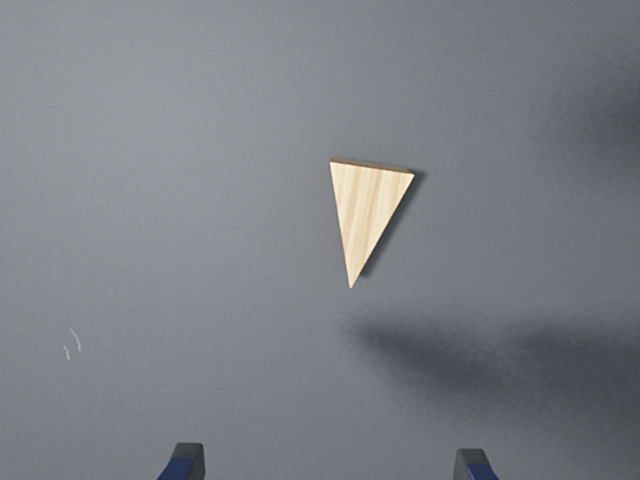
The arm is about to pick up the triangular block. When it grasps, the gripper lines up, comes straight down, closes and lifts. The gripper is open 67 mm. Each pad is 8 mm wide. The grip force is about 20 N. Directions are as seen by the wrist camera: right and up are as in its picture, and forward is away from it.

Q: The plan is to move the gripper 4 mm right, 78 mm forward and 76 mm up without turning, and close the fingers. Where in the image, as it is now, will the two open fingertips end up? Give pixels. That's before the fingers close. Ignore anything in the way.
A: (259, 201) and (408, 203)

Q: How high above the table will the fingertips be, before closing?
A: 8 mm

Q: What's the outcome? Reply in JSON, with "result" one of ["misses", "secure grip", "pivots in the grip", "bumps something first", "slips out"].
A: {"result": "secure grip"}

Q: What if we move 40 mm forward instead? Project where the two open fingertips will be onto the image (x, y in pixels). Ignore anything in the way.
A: (234, 402) and (419, 405)

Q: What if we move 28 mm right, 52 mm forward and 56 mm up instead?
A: (310, 247) and (483, 250)

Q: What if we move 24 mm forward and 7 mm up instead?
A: (224, 397) and (430, 402)
